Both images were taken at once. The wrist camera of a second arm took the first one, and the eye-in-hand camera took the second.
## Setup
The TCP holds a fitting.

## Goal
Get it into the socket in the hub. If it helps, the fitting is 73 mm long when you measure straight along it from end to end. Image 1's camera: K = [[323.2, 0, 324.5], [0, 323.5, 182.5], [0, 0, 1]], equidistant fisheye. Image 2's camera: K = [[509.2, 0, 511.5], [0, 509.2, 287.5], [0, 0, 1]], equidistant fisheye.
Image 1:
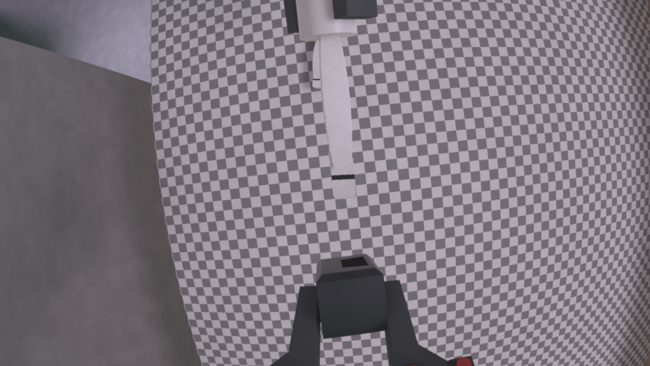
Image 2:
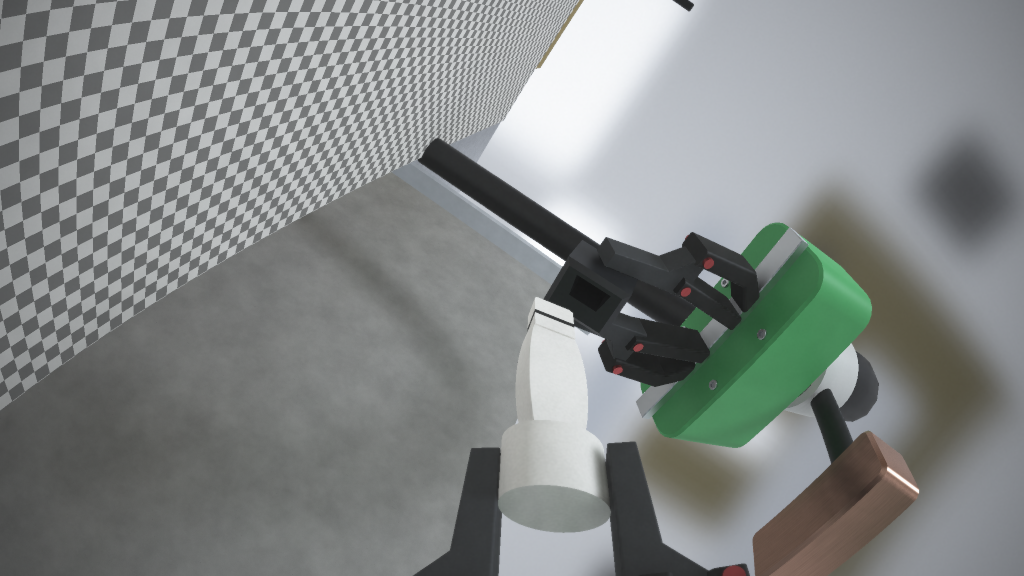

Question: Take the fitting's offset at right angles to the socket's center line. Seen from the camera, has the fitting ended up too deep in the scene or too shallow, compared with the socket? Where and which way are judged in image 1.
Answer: Too deep

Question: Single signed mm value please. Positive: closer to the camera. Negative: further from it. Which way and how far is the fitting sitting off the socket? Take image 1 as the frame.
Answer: -8

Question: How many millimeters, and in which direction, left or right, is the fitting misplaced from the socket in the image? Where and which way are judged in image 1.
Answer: 1 mm, left

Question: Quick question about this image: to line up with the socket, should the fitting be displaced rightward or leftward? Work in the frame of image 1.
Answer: It should be displaced rightward.

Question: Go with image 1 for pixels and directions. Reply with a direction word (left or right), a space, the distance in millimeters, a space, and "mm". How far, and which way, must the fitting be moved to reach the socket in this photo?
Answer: right 1 mm

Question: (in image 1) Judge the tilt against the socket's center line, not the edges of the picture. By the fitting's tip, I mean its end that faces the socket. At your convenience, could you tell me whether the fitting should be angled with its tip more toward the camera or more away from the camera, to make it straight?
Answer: Toward

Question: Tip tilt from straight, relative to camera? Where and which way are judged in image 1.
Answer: 22° away from the camera.

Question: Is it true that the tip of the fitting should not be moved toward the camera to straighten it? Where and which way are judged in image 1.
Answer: No

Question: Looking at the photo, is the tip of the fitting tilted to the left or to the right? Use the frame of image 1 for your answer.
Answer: To the left.
